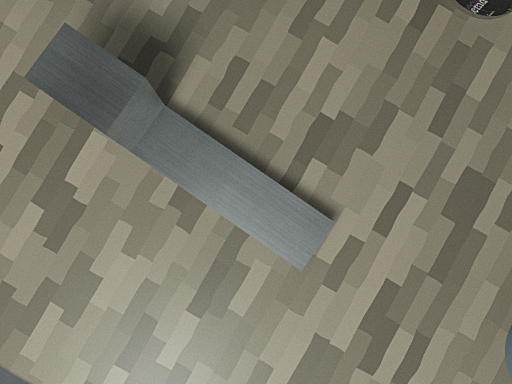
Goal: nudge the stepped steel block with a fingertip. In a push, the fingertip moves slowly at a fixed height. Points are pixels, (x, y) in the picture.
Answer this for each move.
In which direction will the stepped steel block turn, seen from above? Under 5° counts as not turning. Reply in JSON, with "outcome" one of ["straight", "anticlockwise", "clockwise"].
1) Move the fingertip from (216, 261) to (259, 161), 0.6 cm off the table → {"outcome": "anticlockwise"}
